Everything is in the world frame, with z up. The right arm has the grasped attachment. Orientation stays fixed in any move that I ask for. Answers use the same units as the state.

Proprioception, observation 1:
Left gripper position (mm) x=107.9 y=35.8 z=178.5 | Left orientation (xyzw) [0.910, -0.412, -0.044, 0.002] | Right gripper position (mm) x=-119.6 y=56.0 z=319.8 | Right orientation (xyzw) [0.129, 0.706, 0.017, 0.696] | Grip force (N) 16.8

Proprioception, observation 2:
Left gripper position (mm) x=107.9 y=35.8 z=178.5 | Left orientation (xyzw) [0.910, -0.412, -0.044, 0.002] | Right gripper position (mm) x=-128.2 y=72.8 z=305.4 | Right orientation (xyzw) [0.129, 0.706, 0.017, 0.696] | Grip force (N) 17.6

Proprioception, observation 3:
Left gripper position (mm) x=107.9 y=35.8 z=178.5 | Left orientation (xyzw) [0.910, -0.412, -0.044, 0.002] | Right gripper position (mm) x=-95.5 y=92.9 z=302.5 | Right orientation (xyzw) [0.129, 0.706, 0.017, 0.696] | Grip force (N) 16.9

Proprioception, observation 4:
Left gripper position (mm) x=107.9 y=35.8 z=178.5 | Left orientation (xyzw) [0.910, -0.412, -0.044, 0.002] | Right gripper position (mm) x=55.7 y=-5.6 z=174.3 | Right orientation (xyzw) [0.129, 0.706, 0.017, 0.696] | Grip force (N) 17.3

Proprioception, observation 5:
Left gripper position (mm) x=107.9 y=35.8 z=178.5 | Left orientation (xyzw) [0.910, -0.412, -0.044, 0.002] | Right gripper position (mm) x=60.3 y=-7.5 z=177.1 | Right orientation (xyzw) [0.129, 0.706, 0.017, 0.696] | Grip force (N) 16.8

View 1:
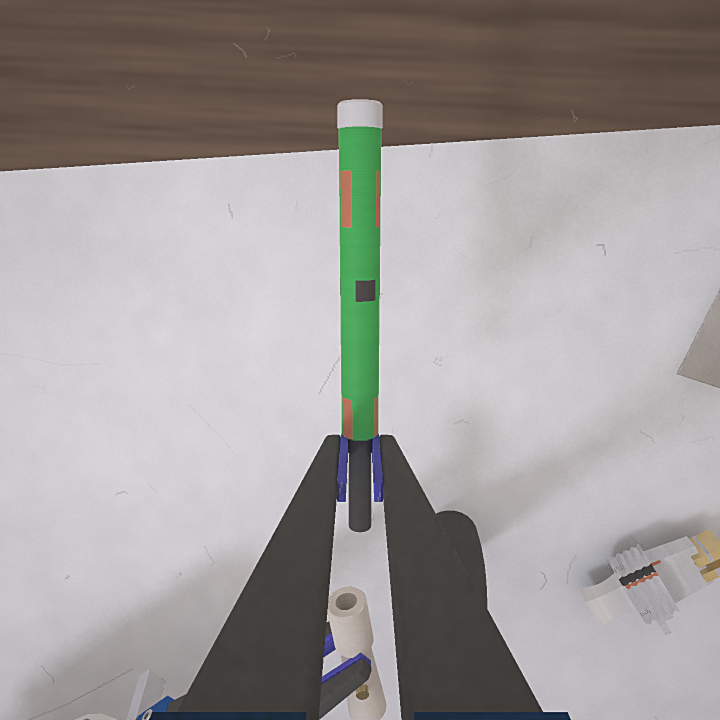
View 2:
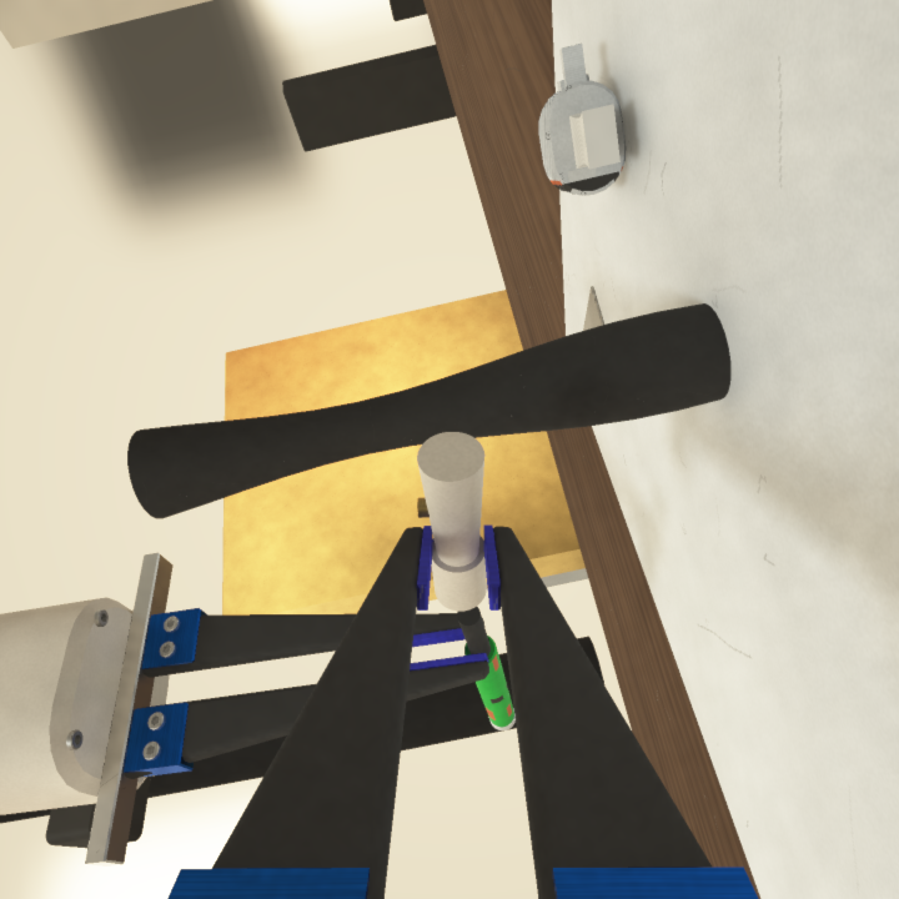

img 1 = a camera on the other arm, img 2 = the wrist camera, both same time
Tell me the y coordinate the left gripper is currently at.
35.8 mm
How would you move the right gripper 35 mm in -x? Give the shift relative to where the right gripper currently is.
x=-35.0 y=0.0 z=0.0
